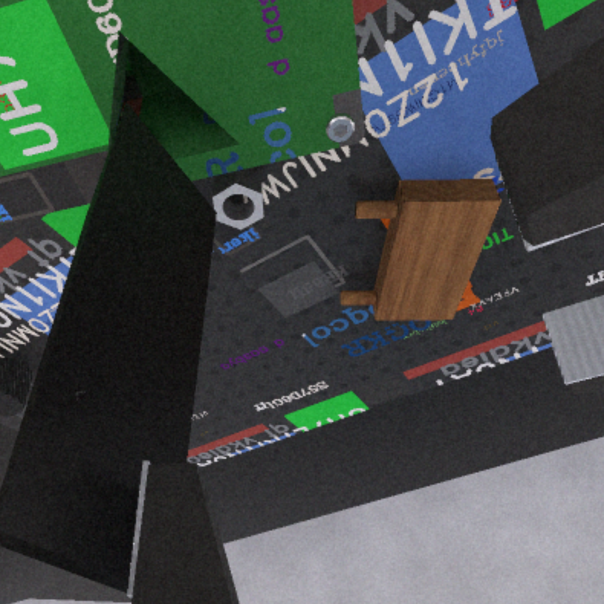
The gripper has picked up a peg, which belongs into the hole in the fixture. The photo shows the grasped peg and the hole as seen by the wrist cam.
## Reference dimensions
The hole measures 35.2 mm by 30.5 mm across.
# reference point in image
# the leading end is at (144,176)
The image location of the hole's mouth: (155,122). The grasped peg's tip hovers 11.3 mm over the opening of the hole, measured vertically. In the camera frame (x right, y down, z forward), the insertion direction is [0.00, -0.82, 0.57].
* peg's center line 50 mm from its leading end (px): (103,347)
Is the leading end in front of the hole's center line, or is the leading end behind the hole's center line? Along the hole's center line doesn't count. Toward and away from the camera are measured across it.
behind
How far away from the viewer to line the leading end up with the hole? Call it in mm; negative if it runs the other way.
-7.0
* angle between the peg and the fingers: 2.9°
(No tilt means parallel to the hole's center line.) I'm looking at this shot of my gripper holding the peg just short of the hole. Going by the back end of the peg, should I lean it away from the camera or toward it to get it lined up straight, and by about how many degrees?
Toward the camera, 1.5°
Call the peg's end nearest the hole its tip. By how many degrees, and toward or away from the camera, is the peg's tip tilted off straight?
1.5 degrees, toward the camera.
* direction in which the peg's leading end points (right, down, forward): [0.05, -0.83, 0.56]
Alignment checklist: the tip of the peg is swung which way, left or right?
right
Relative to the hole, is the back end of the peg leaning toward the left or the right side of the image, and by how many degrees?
Toward the left side, 2.4 degrees
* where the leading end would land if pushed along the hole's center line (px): (149,148)
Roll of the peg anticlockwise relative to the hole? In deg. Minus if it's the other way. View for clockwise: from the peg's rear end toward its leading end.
-11.7
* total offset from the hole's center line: 7.0 mm
